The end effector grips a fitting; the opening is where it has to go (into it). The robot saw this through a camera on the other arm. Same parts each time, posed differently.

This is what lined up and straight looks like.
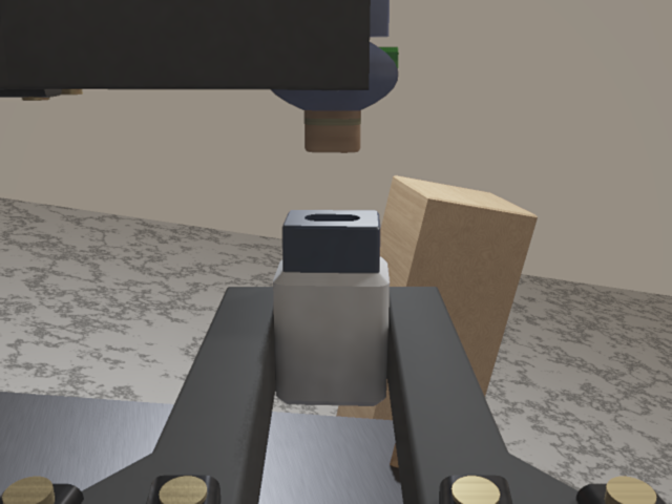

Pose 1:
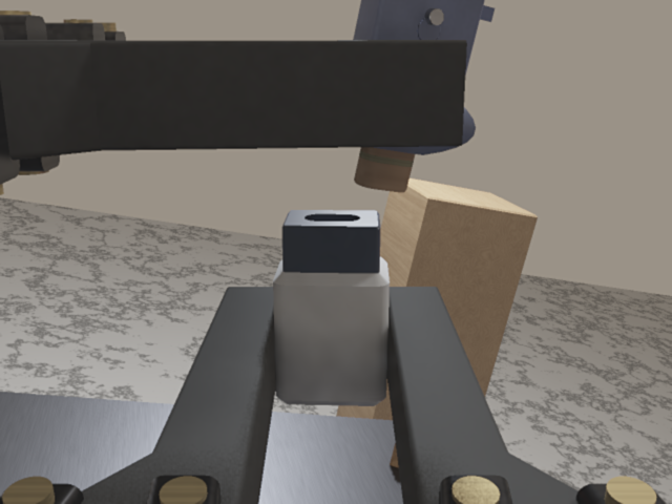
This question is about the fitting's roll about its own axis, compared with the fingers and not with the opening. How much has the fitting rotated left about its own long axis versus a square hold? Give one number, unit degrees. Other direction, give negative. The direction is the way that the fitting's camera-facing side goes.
-19
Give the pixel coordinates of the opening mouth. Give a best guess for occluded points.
(332, 217)

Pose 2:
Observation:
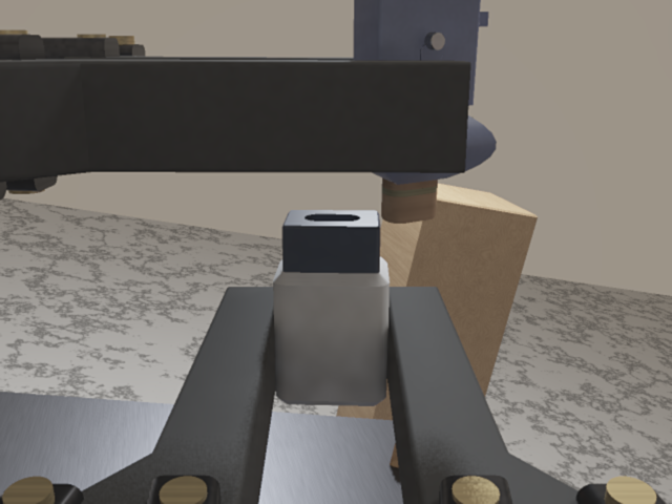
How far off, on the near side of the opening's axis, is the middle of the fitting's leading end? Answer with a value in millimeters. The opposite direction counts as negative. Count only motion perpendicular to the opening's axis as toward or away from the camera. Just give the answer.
+3.8
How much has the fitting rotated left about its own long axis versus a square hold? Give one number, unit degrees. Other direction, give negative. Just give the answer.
-29
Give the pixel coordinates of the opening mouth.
(332, 217)

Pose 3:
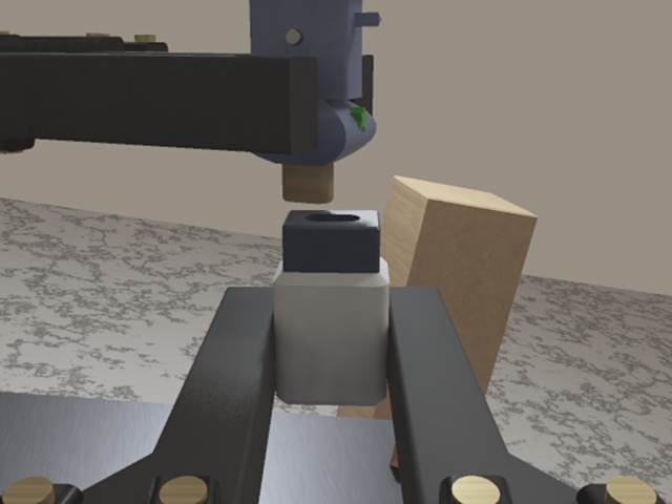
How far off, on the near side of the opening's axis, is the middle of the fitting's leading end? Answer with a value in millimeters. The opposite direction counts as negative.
-6.8
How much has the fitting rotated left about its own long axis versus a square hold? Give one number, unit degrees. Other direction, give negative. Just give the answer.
-2
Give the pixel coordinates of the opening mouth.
(332, 217)

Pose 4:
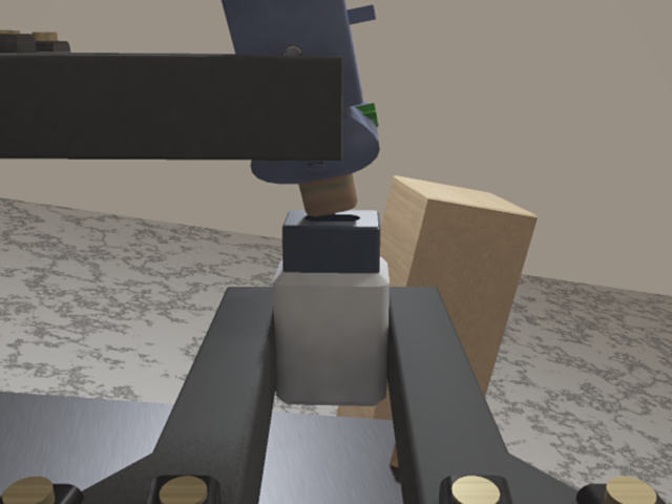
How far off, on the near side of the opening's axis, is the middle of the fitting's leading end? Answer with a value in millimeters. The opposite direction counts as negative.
-2.0
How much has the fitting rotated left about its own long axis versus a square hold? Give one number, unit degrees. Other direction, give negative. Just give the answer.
+1
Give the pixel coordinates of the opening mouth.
(332, 217)

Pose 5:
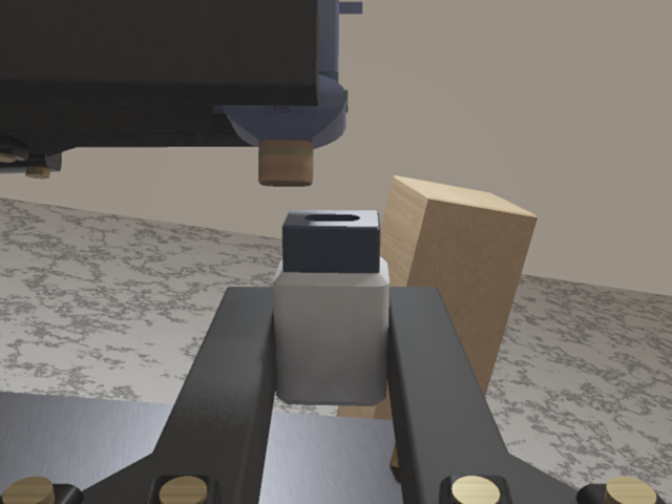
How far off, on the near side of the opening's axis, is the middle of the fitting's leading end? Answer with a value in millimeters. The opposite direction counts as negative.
-0.9
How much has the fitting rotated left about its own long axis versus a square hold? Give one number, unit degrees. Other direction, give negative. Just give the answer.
0
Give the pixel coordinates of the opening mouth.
(332, 217)
